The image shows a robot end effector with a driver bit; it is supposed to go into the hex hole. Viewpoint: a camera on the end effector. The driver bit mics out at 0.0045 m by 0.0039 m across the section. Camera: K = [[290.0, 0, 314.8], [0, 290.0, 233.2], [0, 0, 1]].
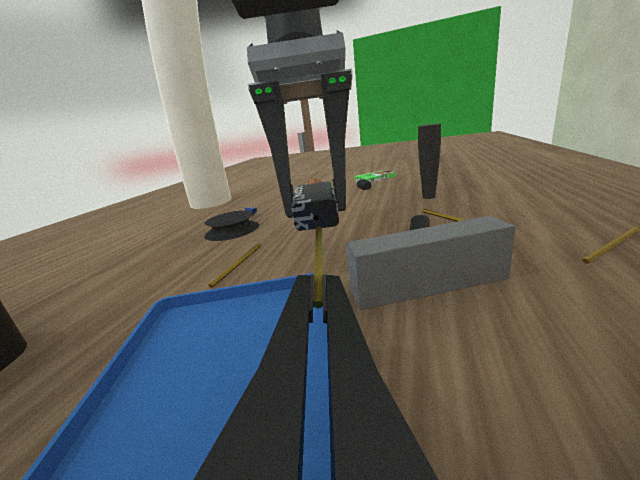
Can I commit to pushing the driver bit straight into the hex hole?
Not yet. Turn the driver bit 7.2° anticlockwise, as seen from its rear end. Shift the driver bit 1 mm to the left. Then slide it straight in.
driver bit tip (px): (318, 229)
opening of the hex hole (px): (316, 218)
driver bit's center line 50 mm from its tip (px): (318, 267)
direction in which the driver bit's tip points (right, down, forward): [0.01, -0.39, 0.92]
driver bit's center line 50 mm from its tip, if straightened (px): (321, 267)
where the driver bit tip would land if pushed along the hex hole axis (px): (318, 218)
